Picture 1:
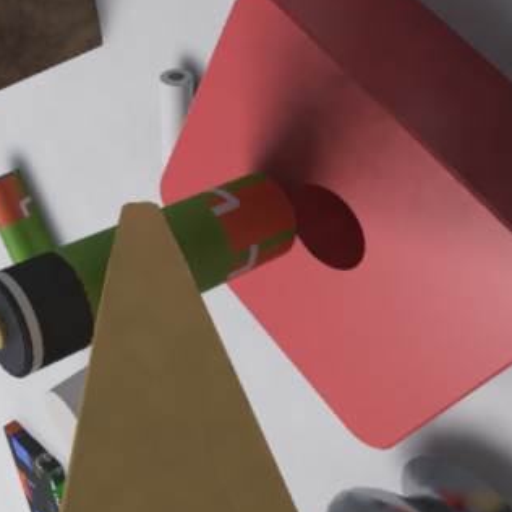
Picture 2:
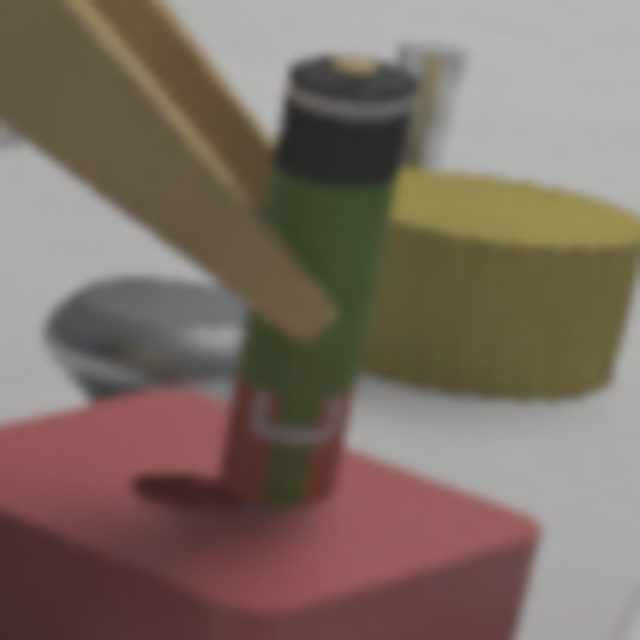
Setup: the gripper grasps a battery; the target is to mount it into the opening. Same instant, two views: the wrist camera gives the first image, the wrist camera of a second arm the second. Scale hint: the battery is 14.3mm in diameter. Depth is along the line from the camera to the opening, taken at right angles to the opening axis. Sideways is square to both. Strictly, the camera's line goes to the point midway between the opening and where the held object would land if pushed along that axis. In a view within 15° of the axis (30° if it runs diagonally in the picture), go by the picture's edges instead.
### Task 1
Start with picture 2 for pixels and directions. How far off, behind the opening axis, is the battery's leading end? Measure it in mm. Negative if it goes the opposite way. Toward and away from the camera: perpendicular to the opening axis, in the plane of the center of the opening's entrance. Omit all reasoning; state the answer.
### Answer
-0.3
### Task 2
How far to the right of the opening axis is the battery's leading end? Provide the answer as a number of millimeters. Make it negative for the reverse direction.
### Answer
+10.3
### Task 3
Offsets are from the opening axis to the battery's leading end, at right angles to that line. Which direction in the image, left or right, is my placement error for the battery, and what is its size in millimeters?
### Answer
Right, 10.3 mm
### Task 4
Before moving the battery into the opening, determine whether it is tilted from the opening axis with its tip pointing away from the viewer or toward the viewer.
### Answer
Away
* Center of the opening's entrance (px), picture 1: (326,227)
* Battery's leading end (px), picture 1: (264,214)
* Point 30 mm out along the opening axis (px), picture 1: (182,322)
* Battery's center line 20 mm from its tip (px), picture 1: (171,254)
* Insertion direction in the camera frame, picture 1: [0.79, -0.41, 0.46]
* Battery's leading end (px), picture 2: (276,482)
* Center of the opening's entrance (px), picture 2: (188,491)
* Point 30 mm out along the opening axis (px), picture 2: (232,247)
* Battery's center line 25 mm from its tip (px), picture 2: (312,289)
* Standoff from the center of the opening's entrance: 2.8 mm
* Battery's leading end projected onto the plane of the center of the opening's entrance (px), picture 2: (272,504)
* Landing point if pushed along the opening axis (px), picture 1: (276,207)
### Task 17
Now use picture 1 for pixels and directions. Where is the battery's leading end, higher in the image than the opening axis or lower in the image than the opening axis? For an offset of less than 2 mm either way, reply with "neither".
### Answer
Higher
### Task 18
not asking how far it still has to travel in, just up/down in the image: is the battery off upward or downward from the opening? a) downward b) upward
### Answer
b
